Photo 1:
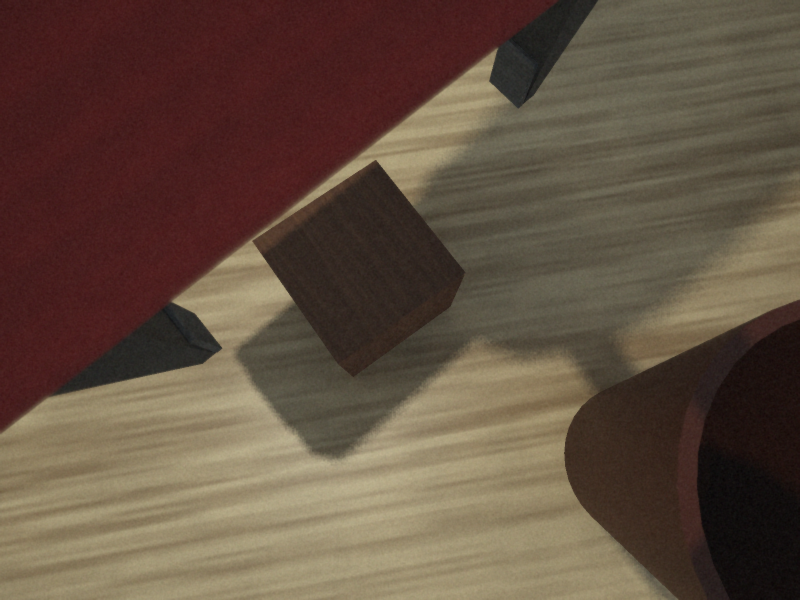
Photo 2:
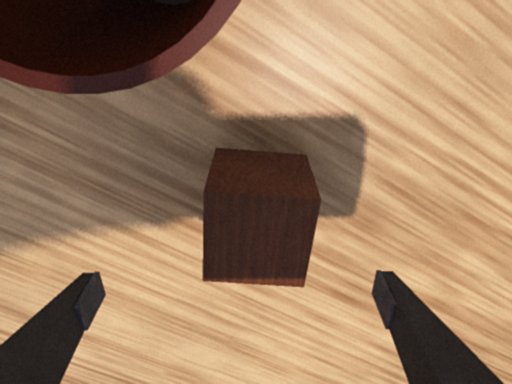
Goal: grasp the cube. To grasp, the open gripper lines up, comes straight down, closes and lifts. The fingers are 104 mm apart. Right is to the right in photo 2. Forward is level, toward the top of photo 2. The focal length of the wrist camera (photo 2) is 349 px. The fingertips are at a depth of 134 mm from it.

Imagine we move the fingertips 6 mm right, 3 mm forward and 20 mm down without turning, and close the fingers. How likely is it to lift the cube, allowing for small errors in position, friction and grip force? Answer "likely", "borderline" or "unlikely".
borderline

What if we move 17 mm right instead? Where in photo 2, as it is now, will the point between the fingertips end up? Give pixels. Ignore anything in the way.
[281, 282]

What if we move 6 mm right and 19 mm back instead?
[255, 317]
